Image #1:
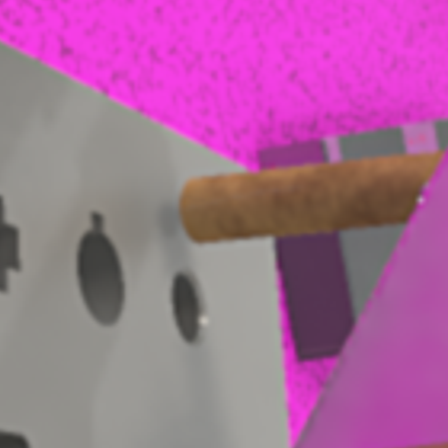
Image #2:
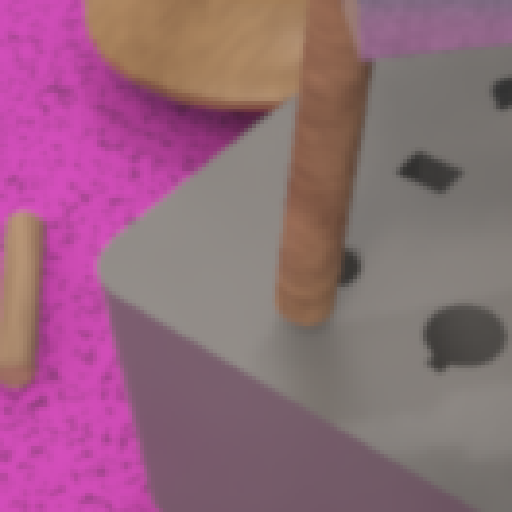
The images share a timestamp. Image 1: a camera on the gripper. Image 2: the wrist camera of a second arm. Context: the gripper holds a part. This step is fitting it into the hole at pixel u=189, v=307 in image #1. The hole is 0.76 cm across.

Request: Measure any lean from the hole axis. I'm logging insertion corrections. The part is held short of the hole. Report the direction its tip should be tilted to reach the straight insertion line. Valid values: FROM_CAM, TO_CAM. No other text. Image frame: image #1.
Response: TO_CAM
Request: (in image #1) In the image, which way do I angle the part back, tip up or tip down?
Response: Tip down
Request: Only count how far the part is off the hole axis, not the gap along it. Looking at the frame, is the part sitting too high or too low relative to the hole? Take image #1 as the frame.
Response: Too high
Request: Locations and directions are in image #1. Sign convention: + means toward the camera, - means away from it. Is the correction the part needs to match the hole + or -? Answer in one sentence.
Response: The correction is -.
